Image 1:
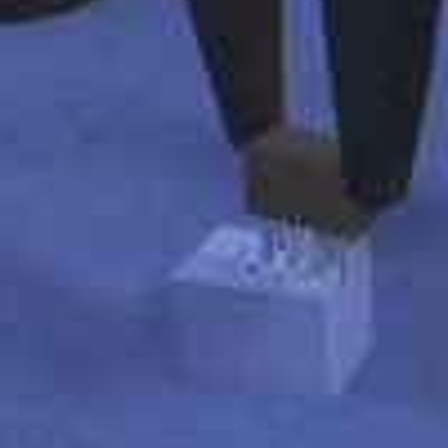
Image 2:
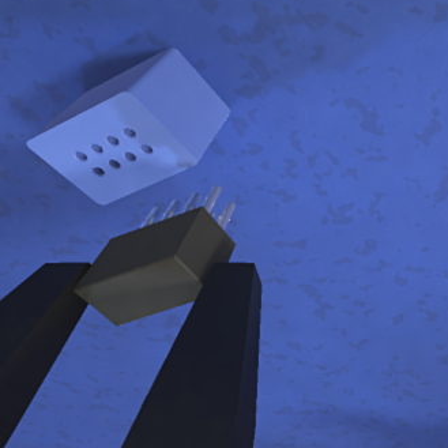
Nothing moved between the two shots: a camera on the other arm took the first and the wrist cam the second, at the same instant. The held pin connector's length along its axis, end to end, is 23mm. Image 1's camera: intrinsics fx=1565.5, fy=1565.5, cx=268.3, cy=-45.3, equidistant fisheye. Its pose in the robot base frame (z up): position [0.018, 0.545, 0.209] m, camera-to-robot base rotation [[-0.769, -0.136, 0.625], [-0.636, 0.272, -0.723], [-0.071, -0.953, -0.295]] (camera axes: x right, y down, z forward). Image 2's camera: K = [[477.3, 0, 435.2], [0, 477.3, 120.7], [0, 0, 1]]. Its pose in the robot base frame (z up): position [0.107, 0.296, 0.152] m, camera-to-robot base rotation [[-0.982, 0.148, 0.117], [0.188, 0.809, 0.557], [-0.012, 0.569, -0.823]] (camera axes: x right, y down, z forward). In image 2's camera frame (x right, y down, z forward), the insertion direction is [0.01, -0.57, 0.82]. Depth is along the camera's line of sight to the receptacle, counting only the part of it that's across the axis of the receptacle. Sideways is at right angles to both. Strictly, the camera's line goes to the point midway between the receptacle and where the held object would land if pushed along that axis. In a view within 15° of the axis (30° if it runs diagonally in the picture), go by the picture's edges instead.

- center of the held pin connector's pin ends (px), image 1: (312, 264)
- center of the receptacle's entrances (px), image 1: (271, 262)
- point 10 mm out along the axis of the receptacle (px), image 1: (267, 215)
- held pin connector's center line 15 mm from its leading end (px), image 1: (314, 187)
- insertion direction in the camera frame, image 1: [0.07, 0.95, 0.30]
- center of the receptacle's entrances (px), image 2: (113, 153)
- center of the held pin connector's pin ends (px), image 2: (193, 207)
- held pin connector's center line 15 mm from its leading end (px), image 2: (163, 260)
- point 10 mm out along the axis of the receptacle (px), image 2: (86, 182)
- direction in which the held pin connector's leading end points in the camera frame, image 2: [-0.04, -0.52, 0.85]
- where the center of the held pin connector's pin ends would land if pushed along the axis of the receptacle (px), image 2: (212, 177)
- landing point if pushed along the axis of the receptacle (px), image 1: (316, 313)

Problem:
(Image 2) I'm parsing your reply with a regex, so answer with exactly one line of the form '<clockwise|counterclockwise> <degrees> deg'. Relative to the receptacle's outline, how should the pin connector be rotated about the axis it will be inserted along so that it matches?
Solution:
counterclockwise 5 deg

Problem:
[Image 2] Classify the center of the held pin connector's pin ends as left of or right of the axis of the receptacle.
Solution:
right

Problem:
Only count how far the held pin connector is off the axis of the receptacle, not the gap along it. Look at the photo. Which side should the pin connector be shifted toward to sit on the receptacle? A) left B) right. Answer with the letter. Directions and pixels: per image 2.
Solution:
A

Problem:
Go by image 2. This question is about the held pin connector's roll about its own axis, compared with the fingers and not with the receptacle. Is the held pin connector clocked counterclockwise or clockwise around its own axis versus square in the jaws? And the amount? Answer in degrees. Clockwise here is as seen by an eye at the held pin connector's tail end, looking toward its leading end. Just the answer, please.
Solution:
21° counterclockwise

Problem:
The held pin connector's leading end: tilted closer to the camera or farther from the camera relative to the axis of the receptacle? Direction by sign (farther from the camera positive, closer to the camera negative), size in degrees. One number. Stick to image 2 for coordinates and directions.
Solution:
5

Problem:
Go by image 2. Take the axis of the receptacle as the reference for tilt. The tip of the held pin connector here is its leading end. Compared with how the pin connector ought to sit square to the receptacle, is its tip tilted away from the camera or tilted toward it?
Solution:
Away from the camera

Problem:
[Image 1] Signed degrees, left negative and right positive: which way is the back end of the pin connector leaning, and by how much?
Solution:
+5°

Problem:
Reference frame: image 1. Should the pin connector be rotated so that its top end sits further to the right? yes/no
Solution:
no
